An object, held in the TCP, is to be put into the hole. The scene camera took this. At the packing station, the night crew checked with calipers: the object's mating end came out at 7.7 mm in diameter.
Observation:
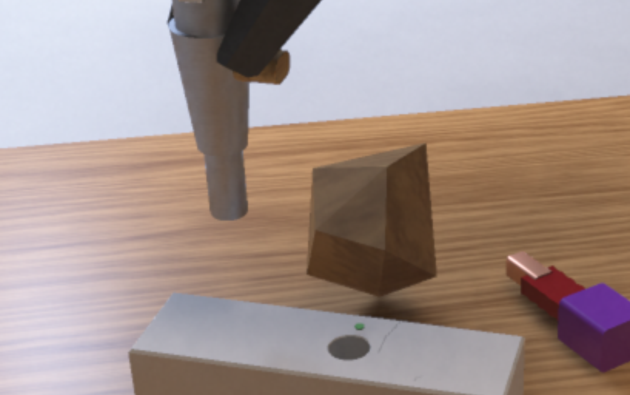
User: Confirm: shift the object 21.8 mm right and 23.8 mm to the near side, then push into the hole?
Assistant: Yes. It's already straight, so go ahead.
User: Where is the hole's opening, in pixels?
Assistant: (349, 347)
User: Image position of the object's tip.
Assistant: (229, 212)
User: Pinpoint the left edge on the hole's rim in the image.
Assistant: (328, 349)
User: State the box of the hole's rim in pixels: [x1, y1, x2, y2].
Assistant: [328, 335, 370, 359]
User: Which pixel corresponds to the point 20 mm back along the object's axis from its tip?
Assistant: (220, 123)
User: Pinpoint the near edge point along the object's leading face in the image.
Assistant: (229, 221)
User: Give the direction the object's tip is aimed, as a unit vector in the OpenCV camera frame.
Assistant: [-0.01, 0.85, 0.52]
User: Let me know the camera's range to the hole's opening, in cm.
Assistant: 26.8 cm
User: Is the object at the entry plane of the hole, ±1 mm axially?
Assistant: No
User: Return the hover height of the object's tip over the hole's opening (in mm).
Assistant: 19.4
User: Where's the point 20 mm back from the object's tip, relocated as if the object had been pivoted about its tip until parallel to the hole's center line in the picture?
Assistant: (220, 123)
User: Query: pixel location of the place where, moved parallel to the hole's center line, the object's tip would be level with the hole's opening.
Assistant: (237, 292)
